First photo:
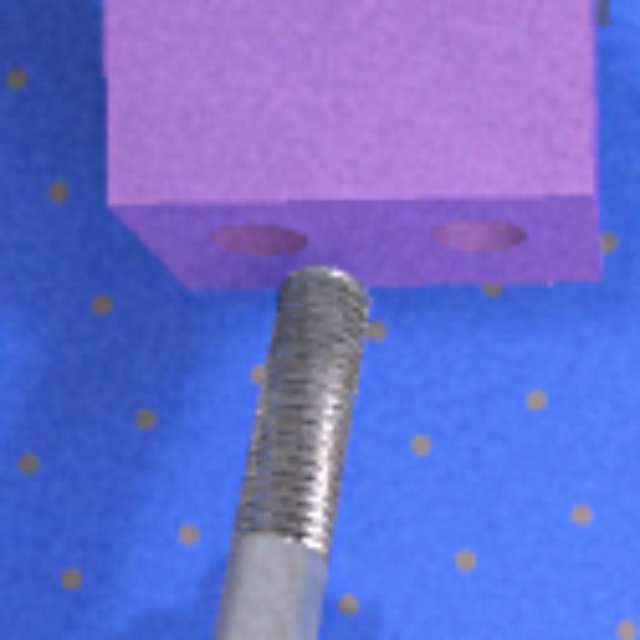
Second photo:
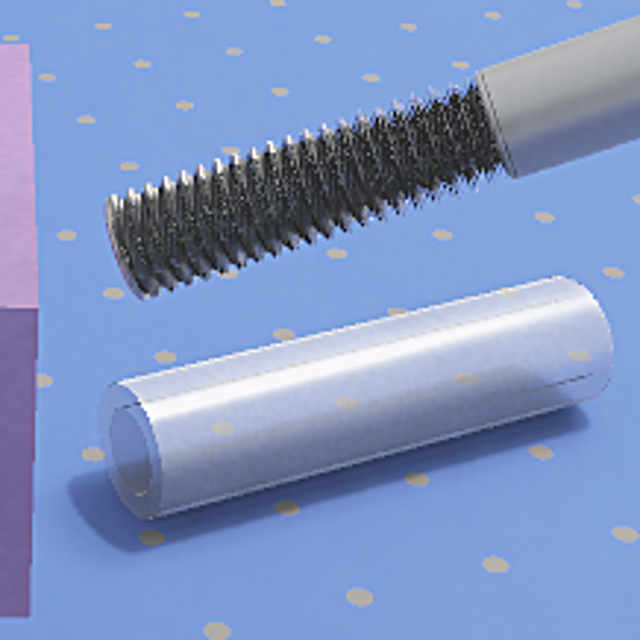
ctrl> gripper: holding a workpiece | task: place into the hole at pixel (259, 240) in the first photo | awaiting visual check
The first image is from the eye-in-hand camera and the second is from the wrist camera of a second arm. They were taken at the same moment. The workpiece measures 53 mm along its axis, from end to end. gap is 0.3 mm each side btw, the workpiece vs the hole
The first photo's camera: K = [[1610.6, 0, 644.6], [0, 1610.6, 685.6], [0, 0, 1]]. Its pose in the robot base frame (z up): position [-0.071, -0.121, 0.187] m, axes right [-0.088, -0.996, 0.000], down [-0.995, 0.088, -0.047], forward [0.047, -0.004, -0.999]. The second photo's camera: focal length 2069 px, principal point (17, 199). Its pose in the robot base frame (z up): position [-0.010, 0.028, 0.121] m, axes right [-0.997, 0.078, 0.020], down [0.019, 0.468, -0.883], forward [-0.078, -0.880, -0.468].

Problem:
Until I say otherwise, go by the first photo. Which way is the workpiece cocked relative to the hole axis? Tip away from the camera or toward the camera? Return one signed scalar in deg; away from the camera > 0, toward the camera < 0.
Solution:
23
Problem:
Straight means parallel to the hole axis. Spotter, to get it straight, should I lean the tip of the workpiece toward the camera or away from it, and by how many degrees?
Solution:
Toward the camera, 23°
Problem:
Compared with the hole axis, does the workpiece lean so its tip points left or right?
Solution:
Right
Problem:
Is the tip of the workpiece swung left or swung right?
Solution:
It's swung right.
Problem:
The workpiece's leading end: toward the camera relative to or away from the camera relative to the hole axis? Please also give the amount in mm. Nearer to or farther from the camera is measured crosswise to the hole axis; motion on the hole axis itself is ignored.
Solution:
Toward, 5.7 mm
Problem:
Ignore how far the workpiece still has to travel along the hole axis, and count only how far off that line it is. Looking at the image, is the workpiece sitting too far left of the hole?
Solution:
No
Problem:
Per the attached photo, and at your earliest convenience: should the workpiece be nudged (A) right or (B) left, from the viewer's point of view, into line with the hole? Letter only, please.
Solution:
B
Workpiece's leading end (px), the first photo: (326, 295)
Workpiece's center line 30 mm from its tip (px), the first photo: (272, 597)
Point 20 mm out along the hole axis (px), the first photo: (261, 463)
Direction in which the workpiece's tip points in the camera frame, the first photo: [0.05, -0.89, 0.45]
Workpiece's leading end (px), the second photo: (123, 249)
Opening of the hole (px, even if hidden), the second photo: (32, 352)
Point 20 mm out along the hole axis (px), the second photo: (325, 356)
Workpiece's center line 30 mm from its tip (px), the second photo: (542, 109)
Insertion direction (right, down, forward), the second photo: [-1.00, -0.01, -0.02]
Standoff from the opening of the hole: 6.4 mm
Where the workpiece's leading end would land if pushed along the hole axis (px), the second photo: (32, 248)
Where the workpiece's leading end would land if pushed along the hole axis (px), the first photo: (325, 222)
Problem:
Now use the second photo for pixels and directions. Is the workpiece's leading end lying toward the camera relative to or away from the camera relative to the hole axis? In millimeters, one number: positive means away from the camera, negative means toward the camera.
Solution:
3.6
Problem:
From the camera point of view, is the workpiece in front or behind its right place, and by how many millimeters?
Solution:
Behind, 3.6 mm
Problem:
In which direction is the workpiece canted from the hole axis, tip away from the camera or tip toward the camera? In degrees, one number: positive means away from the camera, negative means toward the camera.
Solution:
16
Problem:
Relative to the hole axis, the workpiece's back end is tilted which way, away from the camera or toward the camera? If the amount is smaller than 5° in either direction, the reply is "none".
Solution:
Toward
